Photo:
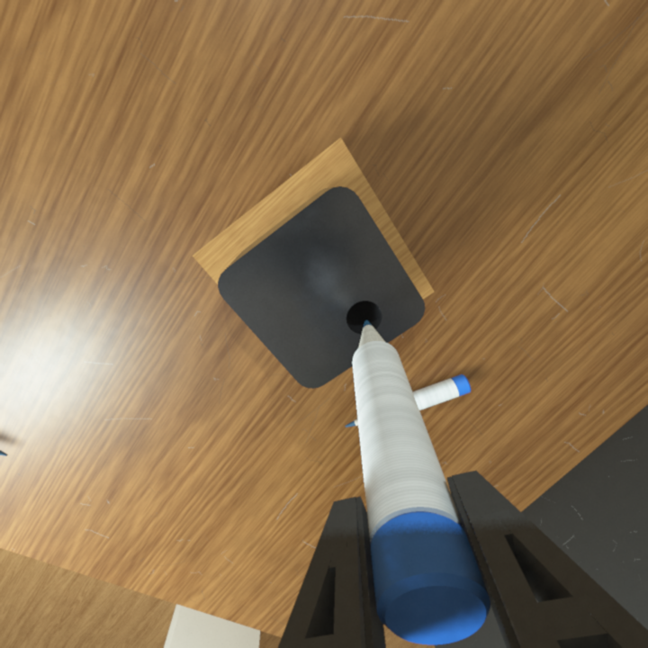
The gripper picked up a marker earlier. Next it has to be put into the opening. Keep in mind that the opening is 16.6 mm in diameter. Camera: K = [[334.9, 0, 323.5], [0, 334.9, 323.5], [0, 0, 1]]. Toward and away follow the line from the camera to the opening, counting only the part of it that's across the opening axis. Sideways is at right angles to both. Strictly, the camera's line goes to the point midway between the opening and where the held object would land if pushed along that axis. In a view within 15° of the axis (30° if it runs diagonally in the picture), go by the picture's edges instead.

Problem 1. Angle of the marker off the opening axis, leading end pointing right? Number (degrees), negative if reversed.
6
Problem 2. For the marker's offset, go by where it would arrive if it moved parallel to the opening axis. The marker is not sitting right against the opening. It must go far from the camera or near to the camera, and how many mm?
Far from the camera, by 1 mm.
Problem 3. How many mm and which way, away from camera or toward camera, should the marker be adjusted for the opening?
1 mm away from the camera.
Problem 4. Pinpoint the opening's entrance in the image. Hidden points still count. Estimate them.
[364, 317]
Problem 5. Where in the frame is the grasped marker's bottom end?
[366, 322]
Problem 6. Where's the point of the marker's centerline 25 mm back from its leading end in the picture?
[372, 347]
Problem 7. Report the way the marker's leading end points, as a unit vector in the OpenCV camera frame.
[0.03, -0.38, 0.92]
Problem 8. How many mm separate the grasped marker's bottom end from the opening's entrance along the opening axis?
8 mm
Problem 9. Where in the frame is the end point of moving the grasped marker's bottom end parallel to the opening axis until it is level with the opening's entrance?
[363, 316]
